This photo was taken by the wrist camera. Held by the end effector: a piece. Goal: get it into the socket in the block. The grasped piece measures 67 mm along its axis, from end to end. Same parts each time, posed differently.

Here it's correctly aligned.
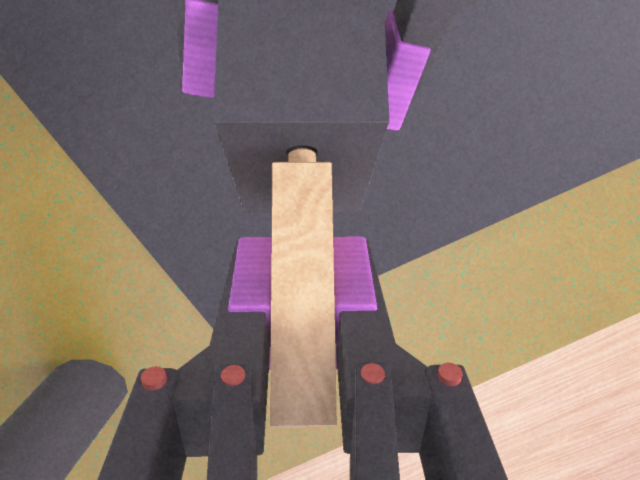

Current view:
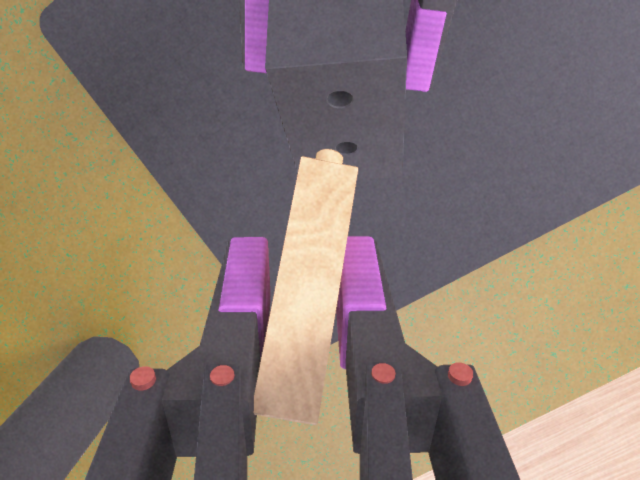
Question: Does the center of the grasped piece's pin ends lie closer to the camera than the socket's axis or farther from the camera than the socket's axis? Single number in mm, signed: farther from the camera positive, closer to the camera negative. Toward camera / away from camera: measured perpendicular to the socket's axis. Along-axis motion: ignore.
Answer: -15.9
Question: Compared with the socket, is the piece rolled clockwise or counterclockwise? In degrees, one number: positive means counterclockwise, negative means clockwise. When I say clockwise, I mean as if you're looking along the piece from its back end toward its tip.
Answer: -12.8
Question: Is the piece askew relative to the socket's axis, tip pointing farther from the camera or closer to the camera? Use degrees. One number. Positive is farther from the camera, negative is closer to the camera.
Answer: -4.9
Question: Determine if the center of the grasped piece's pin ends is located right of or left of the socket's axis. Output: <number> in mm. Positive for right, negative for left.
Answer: -6.0
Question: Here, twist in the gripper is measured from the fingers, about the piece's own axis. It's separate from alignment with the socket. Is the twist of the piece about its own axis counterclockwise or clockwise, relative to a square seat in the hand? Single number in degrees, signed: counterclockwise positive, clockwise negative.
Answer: -3.8
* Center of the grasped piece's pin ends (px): [324, 176]
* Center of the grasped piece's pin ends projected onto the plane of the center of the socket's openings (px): [324, 95]

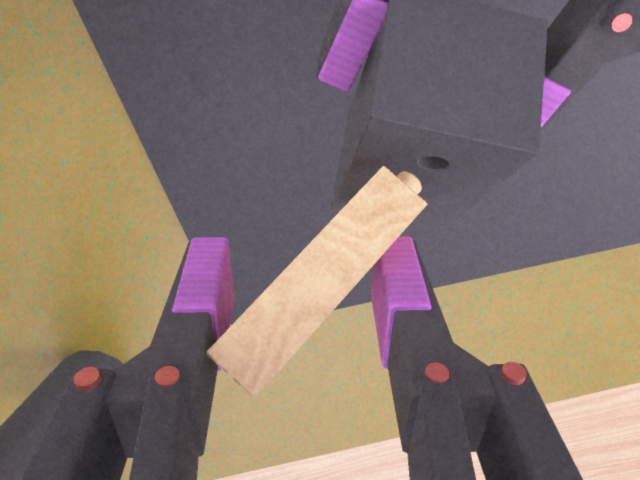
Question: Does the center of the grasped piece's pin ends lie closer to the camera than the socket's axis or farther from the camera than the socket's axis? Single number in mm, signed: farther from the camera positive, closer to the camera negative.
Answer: 0.7
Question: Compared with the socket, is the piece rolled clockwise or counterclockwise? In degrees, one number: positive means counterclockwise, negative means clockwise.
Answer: 0.4
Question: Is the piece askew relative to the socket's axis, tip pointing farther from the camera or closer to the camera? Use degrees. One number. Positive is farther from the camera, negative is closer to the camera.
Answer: 7.9
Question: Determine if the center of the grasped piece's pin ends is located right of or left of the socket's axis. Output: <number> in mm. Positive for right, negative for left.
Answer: -4.8
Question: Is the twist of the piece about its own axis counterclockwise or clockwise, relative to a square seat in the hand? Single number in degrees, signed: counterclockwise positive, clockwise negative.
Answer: -6.6
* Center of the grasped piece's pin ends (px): [398, 198]
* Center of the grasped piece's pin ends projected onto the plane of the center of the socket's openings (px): [400, 182]

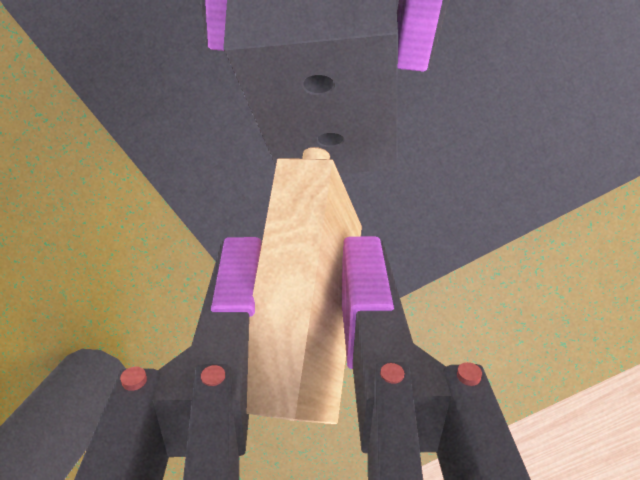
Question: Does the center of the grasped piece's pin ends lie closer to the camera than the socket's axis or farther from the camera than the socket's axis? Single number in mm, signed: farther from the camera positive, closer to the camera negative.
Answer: 8.1
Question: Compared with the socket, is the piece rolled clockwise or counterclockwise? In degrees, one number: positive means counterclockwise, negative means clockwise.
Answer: 5.4
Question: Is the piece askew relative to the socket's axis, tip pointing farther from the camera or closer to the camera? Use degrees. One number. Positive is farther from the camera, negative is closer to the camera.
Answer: -2.1
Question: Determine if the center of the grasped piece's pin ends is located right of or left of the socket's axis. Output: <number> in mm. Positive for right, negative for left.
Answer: 0.7
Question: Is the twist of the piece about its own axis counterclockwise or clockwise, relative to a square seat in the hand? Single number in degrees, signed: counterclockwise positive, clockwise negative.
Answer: 14.9
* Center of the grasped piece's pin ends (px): [327, 175]
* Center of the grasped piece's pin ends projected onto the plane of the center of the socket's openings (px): [327, 130]

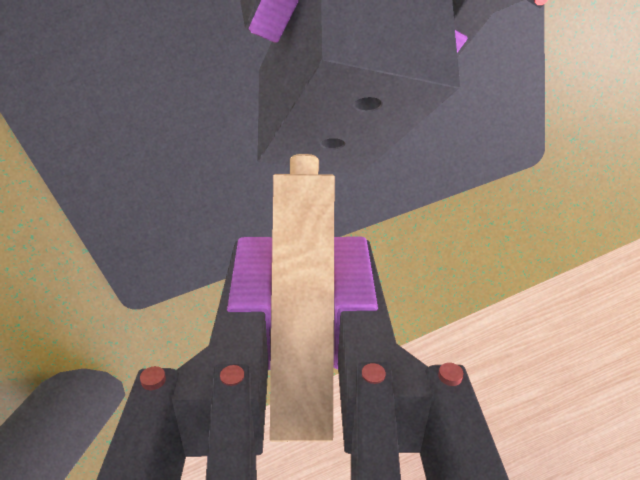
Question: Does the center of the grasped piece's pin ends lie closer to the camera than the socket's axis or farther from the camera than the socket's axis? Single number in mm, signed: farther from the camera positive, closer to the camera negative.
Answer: -15.4
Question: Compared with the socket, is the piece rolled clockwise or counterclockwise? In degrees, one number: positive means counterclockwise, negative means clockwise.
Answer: 18.7
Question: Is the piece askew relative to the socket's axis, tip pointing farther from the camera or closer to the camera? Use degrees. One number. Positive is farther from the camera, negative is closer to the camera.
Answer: -9.9
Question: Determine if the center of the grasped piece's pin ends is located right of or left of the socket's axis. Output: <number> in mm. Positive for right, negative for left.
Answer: -13.5
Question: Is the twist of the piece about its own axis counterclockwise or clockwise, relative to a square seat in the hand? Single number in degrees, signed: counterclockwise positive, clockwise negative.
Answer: 0.1
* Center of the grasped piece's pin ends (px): [304, 169]
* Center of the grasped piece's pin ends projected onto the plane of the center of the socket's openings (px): [303, 101]

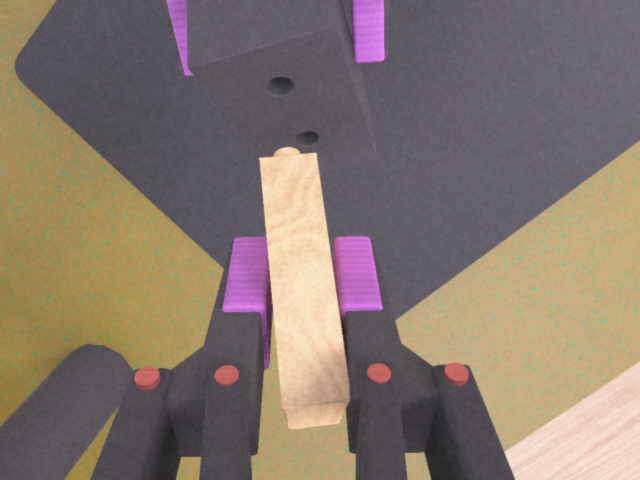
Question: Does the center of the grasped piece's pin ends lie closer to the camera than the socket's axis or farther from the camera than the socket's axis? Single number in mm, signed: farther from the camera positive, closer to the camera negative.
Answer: 1.0
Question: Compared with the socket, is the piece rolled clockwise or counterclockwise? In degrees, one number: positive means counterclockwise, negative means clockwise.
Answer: -16.3
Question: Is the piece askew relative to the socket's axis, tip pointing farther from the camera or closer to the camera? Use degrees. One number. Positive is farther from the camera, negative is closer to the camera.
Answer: 0.2
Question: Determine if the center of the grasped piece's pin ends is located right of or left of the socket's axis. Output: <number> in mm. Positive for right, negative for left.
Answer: -4.0
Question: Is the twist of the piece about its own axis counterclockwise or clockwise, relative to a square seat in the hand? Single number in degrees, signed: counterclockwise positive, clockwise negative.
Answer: 0.4
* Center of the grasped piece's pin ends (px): [288, 179]
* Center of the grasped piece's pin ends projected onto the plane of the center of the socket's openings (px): [282, 118]

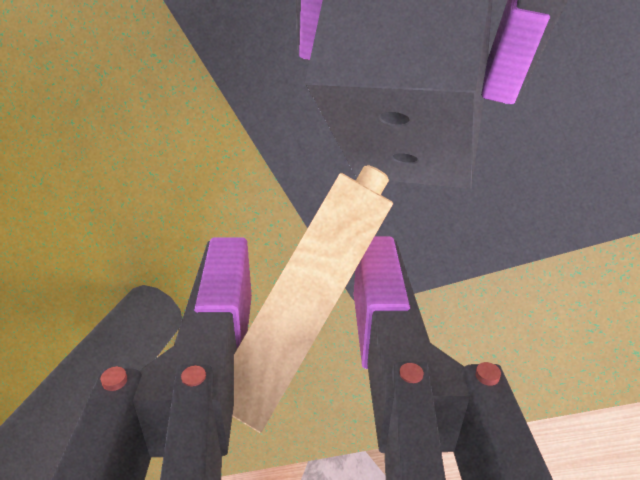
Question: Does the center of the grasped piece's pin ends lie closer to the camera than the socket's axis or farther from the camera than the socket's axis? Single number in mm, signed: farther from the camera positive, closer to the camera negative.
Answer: -4.9
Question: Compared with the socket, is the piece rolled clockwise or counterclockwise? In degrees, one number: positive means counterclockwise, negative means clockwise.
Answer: -16.2
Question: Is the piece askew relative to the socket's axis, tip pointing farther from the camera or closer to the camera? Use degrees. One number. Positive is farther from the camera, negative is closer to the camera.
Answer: -5.7
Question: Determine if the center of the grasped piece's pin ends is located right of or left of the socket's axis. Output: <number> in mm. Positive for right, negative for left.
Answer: -5.6
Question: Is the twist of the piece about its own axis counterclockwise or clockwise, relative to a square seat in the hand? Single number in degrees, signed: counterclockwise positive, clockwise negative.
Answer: 3.5
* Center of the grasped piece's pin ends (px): [372, 182]
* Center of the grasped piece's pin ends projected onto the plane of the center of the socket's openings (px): [382, 130]
